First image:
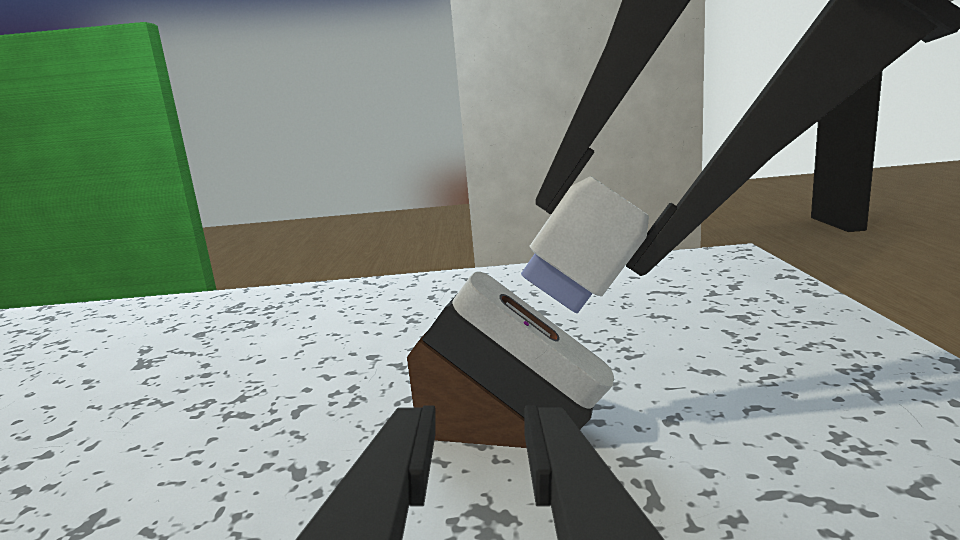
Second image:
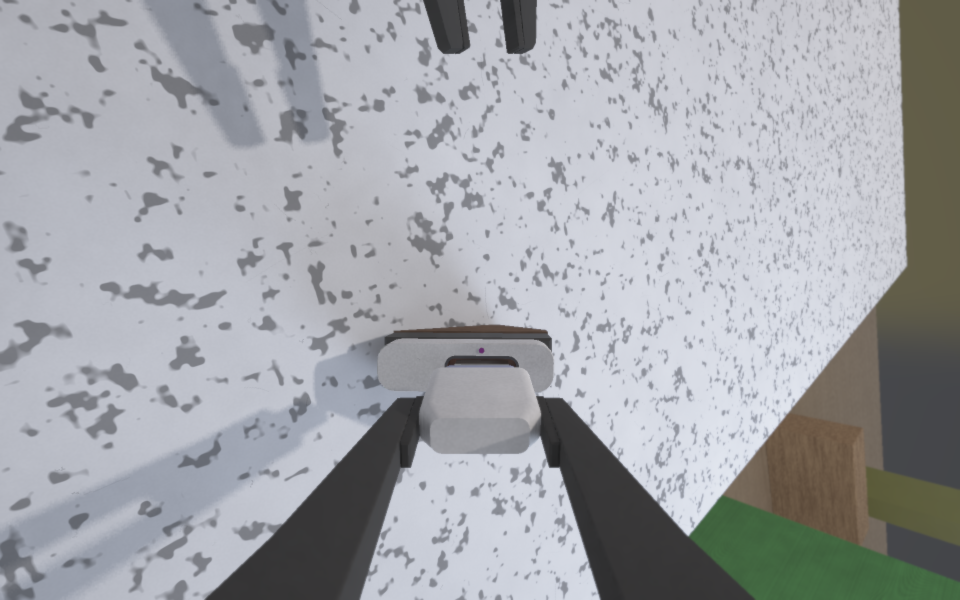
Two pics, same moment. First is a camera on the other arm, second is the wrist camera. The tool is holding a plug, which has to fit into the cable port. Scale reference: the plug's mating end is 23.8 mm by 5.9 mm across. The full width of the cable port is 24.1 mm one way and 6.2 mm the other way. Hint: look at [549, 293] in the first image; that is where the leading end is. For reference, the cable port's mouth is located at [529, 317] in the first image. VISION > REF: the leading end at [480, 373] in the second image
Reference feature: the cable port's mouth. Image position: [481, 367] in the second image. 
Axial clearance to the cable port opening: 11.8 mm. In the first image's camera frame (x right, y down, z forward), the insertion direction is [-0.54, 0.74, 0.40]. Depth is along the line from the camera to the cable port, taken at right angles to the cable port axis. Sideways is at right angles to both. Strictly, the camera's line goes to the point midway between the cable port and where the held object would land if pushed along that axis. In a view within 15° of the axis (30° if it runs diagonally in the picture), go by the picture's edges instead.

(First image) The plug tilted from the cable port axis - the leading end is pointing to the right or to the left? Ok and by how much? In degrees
right, 3°
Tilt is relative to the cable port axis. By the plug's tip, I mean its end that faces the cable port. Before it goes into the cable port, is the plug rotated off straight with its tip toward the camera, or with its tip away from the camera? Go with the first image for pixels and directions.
It's rotated with its tip toward the camera.
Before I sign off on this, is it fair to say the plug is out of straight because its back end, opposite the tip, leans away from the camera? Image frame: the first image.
Yes
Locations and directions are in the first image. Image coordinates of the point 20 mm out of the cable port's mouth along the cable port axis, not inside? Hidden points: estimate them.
[563, 275]
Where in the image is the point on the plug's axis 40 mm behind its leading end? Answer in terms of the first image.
[619, 196]
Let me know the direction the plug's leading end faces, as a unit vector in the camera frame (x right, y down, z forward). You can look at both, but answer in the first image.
[-0.54, 0.80, 0.25]
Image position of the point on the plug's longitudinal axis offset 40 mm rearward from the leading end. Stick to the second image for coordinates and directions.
[480, 435]
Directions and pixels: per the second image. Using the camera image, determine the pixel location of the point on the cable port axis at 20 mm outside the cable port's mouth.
[479, 379]
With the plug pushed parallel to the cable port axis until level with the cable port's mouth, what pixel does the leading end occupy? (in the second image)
[481, 367]
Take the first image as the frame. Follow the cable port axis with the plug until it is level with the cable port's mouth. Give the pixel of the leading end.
[529, 317]
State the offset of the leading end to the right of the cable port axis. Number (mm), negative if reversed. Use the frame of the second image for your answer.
-0.1
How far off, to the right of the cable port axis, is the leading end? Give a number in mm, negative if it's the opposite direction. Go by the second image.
-0.1
